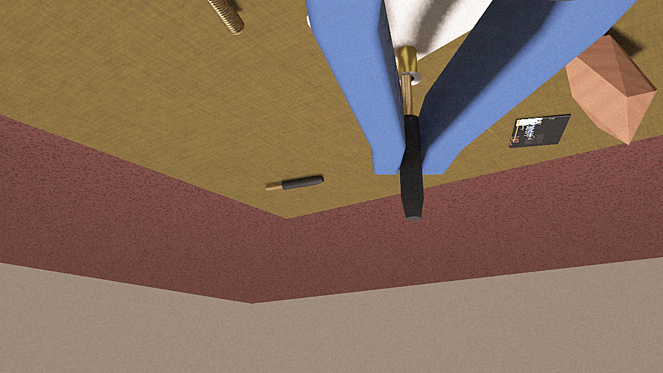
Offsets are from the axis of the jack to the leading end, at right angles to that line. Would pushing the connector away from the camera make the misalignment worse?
No
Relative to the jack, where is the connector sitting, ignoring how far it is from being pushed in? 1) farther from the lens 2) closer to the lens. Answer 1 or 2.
2
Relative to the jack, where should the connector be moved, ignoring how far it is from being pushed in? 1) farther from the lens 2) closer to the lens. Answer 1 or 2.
1
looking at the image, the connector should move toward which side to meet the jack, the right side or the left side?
the right side
